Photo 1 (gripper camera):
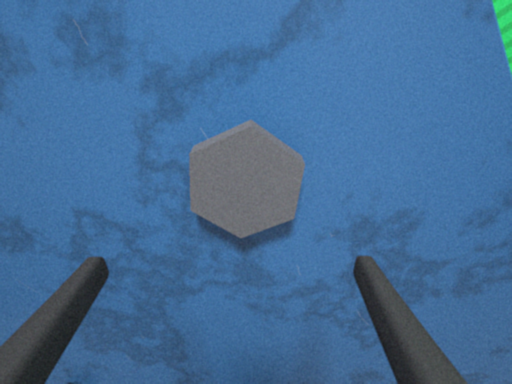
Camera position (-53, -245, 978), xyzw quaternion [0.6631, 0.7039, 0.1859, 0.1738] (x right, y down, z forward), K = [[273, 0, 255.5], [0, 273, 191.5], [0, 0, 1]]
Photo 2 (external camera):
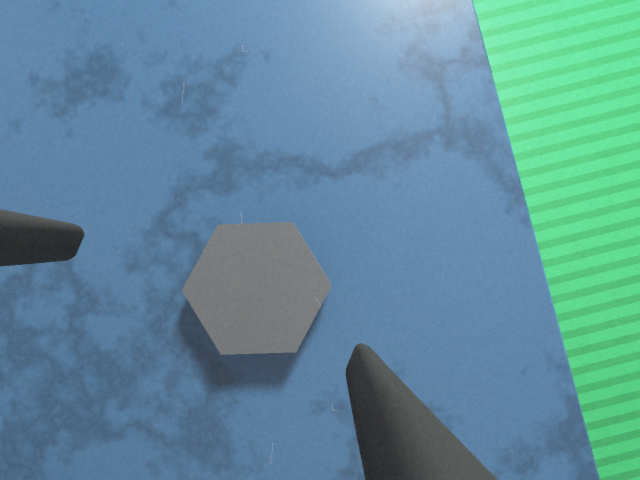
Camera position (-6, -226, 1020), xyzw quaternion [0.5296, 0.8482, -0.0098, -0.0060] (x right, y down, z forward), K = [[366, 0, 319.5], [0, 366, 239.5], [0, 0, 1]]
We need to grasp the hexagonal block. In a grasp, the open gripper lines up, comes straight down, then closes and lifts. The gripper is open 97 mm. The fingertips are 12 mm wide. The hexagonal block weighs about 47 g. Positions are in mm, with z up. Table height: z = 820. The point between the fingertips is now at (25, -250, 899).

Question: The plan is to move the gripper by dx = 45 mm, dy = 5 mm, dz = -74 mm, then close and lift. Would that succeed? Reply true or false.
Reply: false
